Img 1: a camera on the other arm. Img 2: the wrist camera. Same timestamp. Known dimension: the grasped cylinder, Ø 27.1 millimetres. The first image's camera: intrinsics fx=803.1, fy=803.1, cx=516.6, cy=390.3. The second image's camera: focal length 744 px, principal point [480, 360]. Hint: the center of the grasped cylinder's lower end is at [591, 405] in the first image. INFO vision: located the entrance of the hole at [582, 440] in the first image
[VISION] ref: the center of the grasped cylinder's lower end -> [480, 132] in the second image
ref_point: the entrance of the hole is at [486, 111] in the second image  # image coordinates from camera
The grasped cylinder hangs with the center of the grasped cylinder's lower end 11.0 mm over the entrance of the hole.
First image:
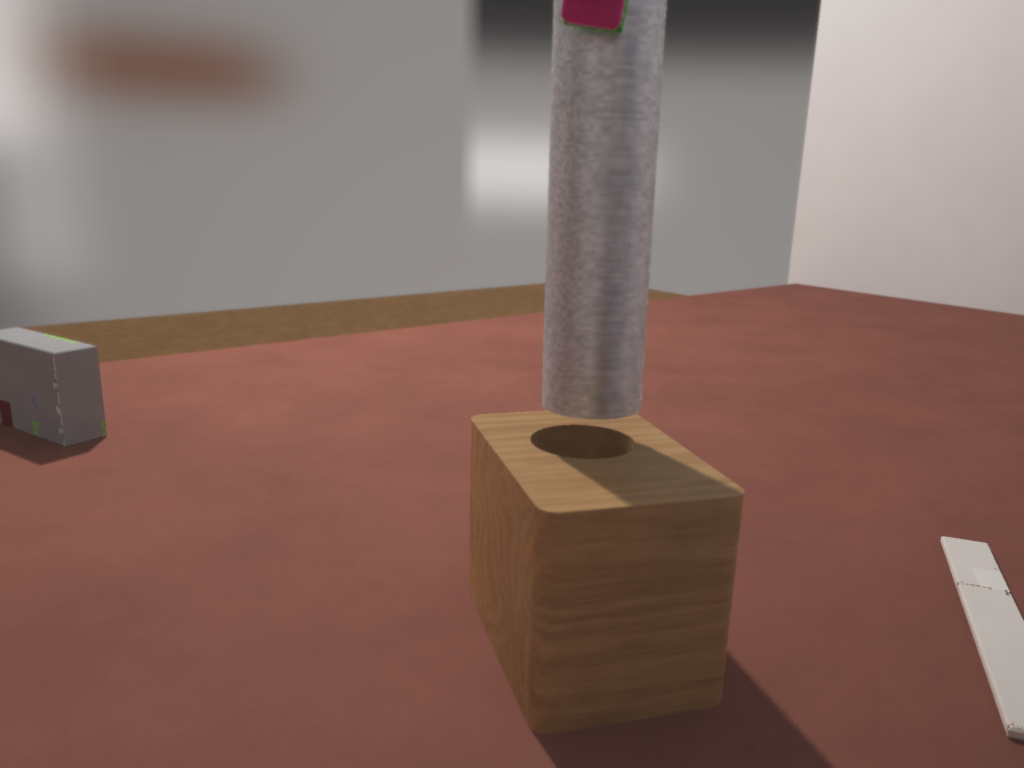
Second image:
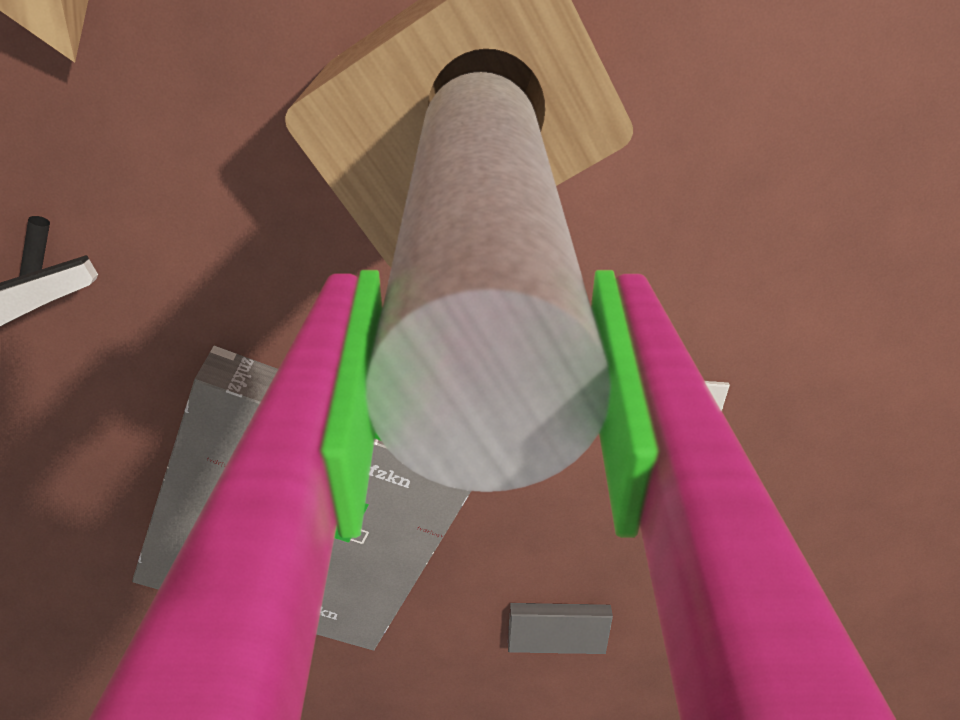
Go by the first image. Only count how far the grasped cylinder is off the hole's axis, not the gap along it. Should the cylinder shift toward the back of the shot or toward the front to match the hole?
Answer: Toward the back
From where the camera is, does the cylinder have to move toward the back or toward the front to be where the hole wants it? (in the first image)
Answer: back
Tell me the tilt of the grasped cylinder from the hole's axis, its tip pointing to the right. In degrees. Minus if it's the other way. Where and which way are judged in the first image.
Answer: +0.6
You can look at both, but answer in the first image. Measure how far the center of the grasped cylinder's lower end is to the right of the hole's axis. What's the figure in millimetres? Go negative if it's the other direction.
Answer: +1.8
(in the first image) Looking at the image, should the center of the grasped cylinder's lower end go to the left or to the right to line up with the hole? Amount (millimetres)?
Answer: 1.8 mm left
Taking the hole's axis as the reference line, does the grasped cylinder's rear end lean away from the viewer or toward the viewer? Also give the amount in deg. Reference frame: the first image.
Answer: 0.5° away
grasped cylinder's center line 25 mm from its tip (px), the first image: [595, 314]
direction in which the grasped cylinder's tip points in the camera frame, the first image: [-0.02, 0.97, 0.25]
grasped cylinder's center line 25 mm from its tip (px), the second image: [481, 164]
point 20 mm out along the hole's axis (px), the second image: [487, 133]
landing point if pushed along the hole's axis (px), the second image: [480, 119]
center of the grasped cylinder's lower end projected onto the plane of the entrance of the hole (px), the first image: [589, 443]
